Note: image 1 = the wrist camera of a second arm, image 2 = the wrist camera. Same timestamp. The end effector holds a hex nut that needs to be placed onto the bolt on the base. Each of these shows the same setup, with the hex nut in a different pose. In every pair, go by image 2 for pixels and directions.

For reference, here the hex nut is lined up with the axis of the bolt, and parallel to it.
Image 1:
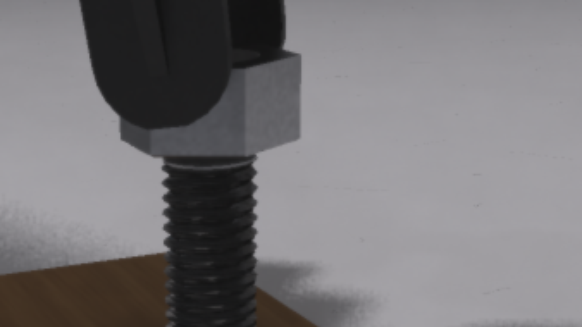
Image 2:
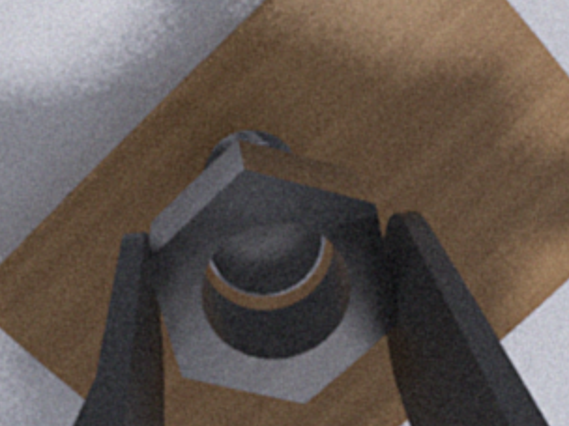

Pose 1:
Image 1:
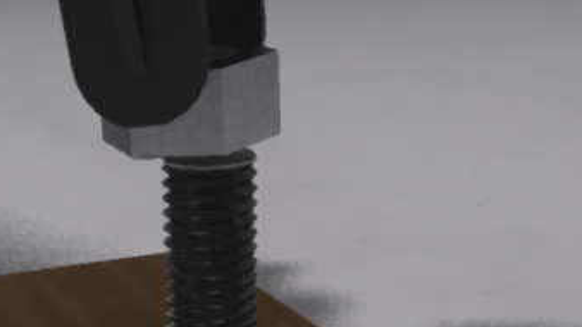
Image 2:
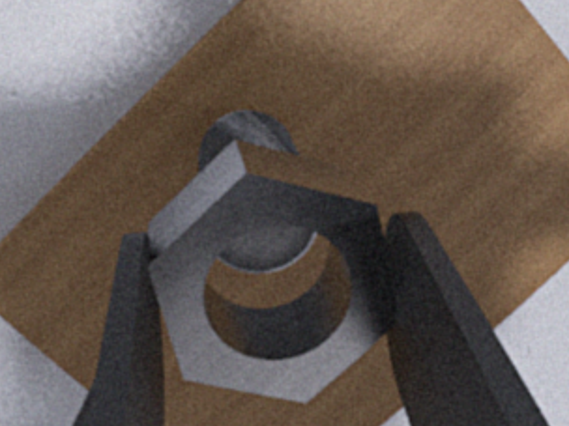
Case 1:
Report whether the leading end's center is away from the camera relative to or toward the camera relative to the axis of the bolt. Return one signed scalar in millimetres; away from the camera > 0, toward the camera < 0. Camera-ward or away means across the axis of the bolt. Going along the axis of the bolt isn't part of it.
3.1

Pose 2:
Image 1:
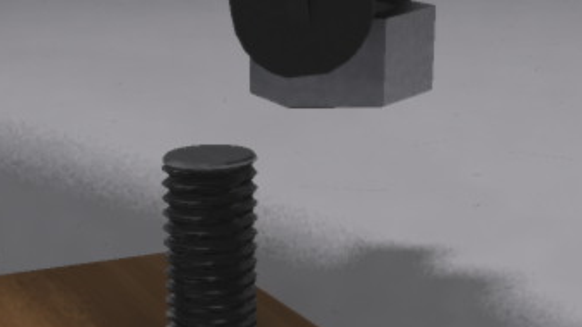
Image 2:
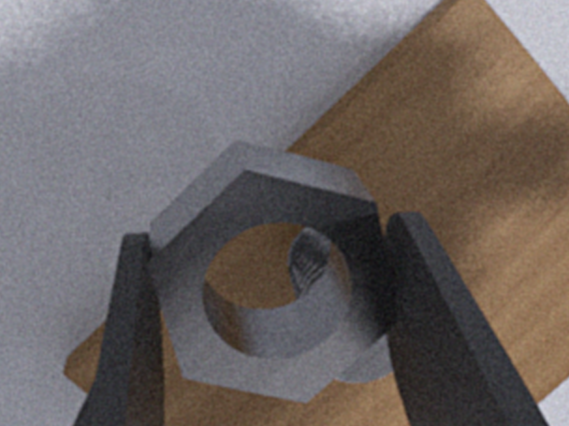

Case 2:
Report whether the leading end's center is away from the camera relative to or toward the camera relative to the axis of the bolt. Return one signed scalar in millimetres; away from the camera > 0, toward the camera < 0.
-21.2
